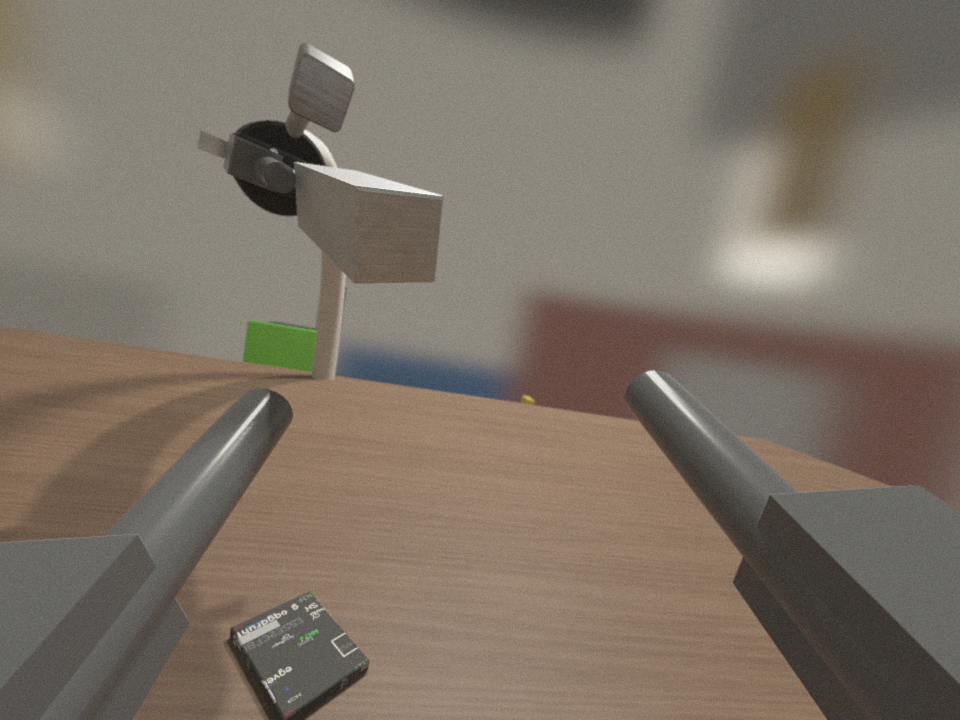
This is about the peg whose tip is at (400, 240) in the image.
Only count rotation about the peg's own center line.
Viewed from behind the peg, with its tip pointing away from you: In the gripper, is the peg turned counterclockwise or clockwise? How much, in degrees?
Clockwise, 17 degrees
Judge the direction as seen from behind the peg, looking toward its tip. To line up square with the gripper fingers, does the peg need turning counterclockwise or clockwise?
Counterclockwise
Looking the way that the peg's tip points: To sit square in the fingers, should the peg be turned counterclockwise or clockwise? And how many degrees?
Counterclockwise, 17 degrees
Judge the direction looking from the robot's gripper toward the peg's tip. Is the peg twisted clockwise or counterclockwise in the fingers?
Clockwise
